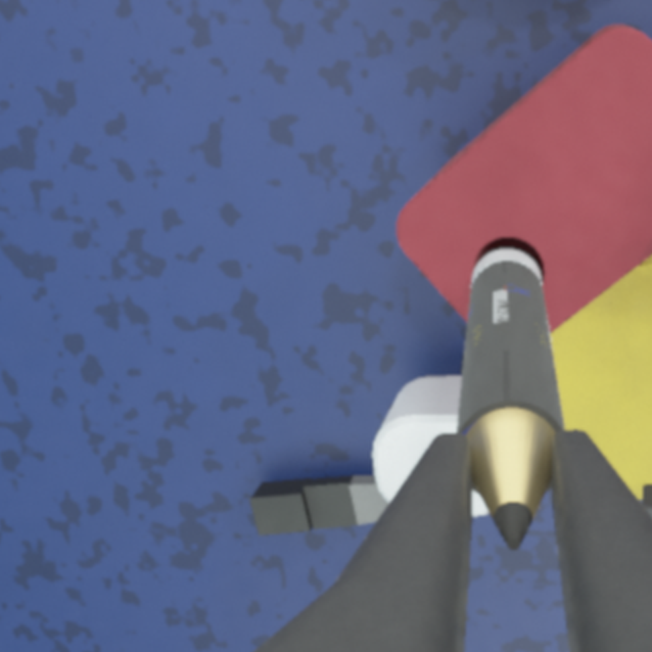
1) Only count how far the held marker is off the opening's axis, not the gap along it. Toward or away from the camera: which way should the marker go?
Away from the camera

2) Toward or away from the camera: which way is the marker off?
Toward the camera

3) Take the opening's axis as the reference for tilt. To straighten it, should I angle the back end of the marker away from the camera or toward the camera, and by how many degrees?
Away from the camera, 2 degrees

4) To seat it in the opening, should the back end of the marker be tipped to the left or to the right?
left

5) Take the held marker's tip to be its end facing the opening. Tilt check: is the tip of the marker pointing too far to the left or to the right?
left
